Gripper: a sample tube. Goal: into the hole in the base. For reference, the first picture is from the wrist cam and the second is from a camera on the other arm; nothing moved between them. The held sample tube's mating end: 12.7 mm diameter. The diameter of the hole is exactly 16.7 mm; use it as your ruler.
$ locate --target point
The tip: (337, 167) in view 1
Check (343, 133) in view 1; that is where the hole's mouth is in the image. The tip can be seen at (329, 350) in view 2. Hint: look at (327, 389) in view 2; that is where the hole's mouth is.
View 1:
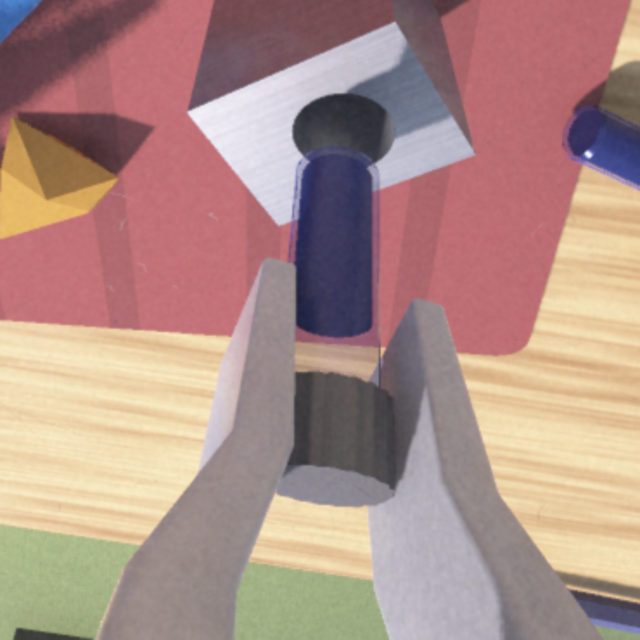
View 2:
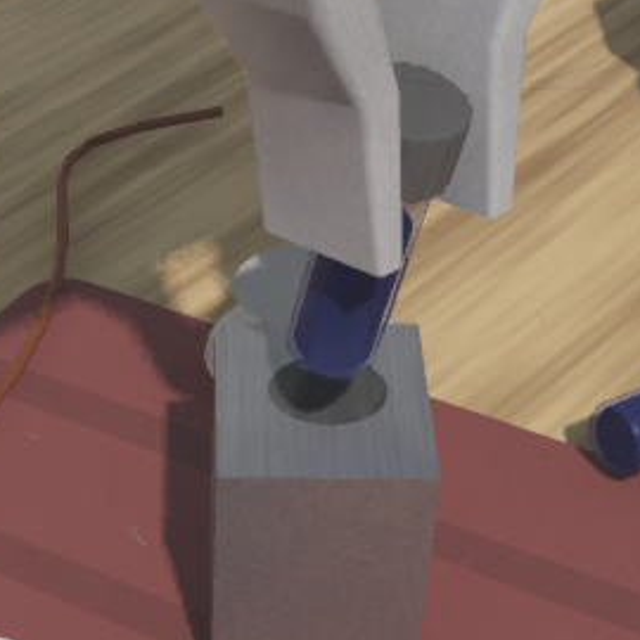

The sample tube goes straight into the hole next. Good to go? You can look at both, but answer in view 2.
No. Swing the sample tube's tail end 10° to the left and 8° away from the viewer, pivoting on its tip. Then push it straight in.
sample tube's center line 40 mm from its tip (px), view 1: (324, 473)
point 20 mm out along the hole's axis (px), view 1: (346, 233)
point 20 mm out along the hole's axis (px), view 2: (336, 266)
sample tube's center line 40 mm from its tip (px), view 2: (406, 109)
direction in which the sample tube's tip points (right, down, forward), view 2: [-0.11, 0.61, 0.78]
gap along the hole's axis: 0.007 m
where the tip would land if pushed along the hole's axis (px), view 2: (326, 394)
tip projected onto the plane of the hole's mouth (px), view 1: (336, 134)
